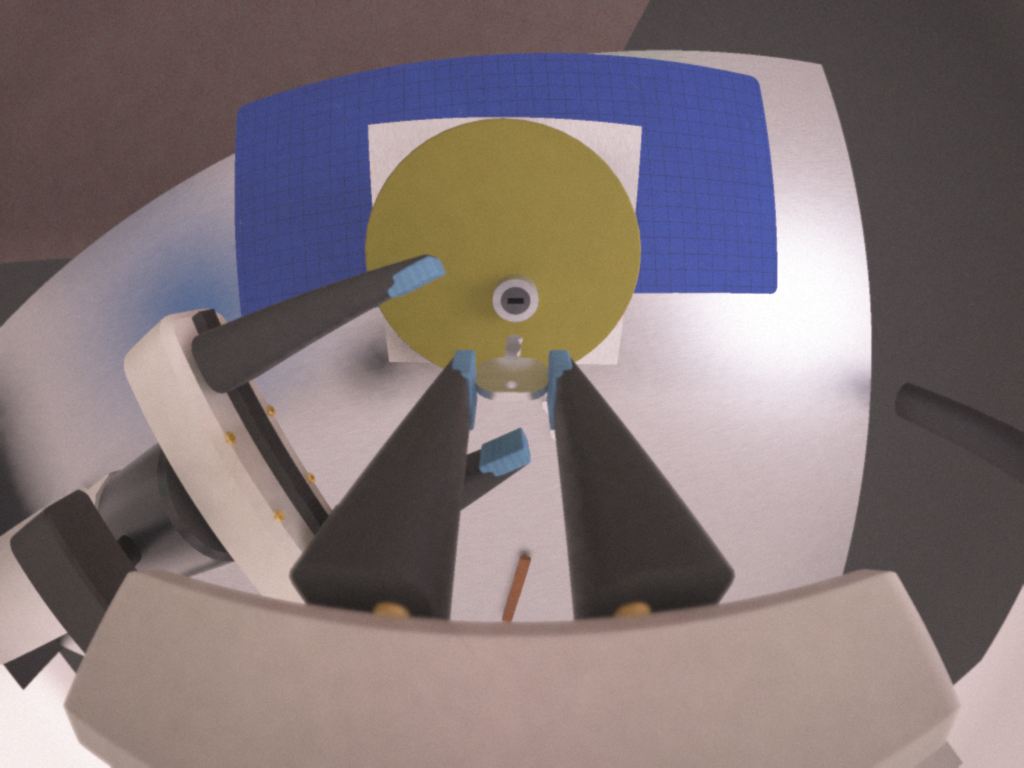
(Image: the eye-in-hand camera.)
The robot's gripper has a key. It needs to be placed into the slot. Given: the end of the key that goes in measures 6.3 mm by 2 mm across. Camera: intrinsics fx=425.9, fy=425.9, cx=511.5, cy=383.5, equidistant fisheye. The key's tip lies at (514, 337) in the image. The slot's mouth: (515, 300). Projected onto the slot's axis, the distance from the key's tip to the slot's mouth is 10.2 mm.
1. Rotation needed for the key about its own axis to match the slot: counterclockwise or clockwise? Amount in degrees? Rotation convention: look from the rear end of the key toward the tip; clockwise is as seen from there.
1° clockwise
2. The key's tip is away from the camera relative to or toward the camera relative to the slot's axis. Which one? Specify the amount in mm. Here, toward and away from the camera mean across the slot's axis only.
11.6 mm away
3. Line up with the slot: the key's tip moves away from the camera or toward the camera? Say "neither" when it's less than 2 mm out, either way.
toward
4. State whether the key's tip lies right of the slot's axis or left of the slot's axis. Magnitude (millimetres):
0.5 mm left
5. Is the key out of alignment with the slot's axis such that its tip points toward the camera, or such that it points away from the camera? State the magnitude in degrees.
1° away
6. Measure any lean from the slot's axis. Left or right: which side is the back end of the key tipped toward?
Left
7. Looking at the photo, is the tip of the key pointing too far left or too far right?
It's pointing too far right.
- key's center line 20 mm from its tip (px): (513, 360)
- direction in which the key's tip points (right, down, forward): [0.03, -0.51, 0.86]
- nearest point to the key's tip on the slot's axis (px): (515, 310)
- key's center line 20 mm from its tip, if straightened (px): (515, 360)
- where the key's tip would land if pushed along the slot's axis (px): (514, 326)
